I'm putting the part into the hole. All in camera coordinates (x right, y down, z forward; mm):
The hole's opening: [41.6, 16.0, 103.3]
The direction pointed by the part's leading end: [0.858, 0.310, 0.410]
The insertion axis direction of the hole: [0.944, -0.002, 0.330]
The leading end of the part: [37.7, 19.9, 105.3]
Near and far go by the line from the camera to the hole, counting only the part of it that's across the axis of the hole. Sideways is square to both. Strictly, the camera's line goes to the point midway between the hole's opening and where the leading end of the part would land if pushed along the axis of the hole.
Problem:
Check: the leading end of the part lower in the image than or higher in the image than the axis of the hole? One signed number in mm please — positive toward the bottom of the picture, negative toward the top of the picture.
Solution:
3.1

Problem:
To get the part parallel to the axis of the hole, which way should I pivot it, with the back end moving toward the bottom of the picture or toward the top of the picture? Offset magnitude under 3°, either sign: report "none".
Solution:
down

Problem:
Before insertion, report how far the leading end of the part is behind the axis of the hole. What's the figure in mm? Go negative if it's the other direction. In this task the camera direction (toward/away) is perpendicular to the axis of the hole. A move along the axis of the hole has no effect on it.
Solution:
4.0

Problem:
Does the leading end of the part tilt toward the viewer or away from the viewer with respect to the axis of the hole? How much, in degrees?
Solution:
10° away
